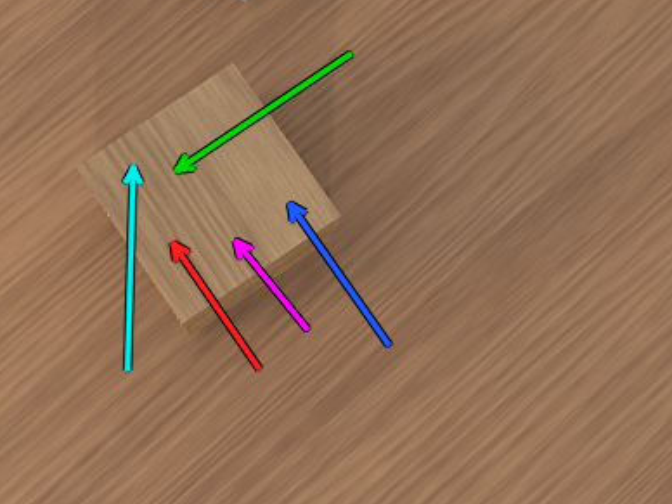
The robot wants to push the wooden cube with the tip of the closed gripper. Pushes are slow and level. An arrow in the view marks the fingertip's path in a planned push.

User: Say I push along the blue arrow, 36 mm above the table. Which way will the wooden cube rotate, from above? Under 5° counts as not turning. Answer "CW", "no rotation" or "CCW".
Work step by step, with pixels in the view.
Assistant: The push goes from [388, 344] to [290, 204].
In the view, it goes mostly up.
The center of mass is at [210, 206]. Projected to the push's height, it's at [209, 199].
The push's line passes right of the center of mass.
Pushing up, right of the center of mass, turns it counterclockwise.
Answer: CCW
